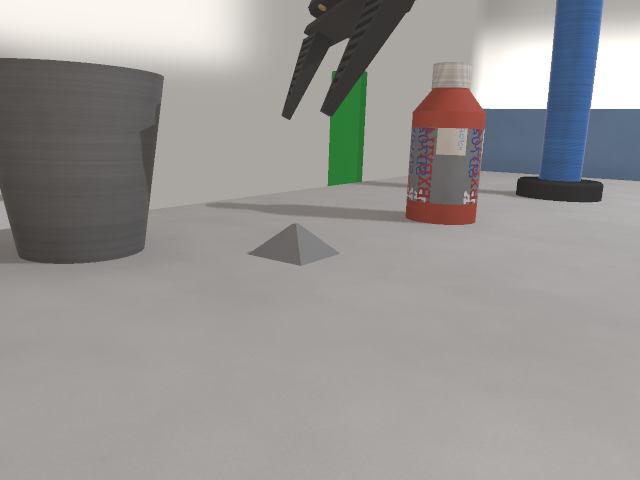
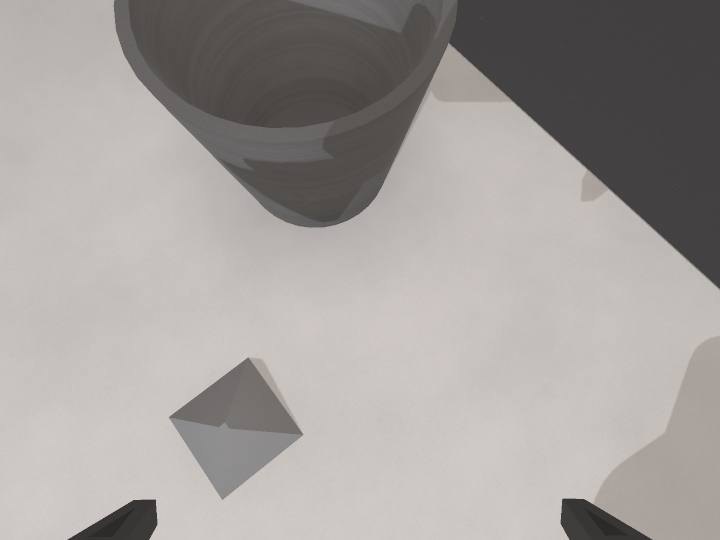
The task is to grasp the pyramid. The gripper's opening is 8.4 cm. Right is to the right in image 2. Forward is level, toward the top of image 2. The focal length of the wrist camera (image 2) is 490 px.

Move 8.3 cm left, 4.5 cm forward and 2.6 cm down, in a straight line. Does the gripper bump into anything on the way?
No

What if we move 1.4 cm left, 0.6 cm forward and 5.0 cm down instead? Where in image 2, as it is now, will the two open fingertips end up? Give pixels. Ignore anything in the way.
(176, 456) and (448, 456)

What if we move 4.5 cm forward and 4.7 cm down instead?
(229, 328) and (488, 327)
